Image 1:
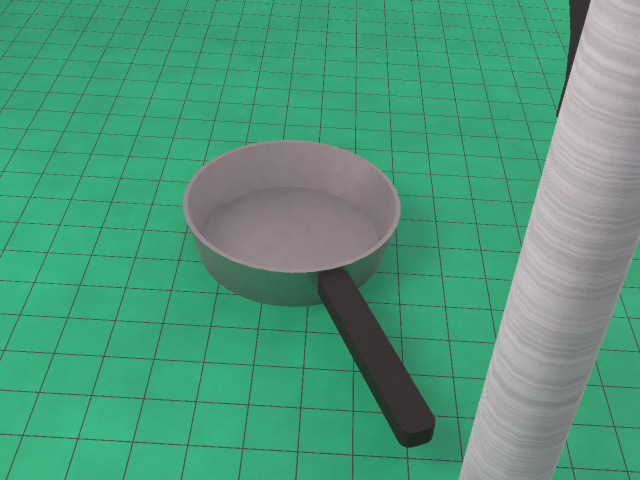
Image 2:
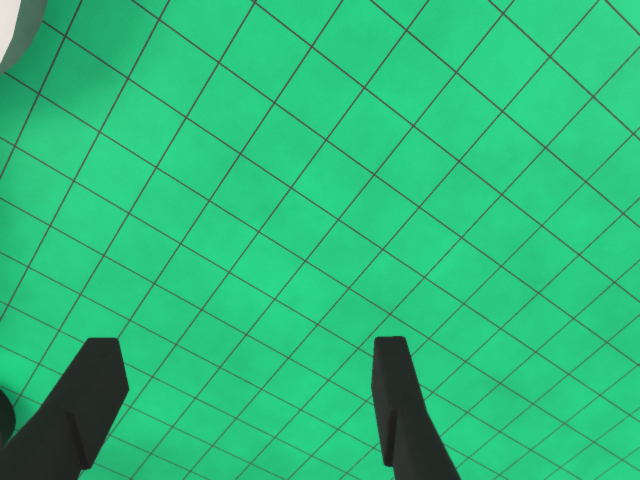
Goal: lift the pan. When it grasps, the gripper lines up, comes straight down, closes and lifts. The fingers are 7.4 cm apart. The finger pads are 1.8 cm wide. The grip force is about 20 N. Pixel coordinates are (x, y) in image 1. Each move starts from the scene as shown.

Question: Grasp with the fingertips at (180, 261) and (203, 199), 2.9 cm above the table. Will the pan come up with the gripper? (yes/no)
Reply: no

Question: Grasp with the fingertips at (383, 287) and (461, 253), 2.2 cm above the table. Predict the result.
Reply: The fingers miss it, and close on air.

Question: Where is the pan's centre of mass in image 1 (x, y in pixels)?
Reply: (295, 236)
